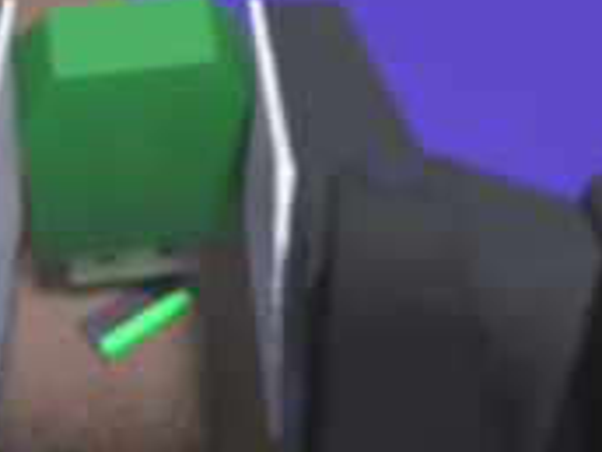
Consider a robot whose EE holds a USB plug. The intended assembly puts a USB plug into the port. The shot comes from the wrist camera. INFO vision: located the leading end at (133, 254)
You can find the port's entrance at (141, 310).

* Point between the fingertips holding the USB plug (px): (132, 109)
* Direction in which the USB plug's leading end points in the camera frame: [0.00, 0.46, 0.89]
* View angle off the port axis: 22°
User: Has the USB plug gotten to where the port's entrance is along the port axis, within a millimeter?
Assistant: No
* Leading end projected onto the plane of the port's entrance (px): (132, 291)
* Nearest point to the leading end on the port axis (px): (143, 273)
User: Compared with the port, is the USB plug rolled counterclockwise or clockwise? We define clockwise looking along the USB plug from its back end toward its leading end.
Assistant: Clockwise
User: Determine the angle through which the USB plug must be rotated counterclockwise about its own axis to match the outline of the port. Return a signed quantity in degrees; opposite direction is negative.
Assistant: 27
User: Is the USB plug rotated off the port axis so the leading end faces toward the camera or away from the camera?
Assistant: Away
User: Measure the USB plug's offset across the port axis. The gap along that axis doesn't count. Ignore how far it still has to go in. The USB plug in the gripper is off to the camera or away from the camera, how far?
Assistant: Away from the camera, 1.8 mm.
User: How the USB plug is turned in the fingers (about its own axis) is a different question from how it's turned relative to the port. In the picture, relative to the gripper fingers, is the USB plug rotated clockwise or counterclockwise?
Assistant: It's rotated counterclockwise.
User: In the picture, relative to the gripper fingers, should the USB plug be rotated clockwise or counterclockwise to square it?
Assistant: It should be rotated clockwise.
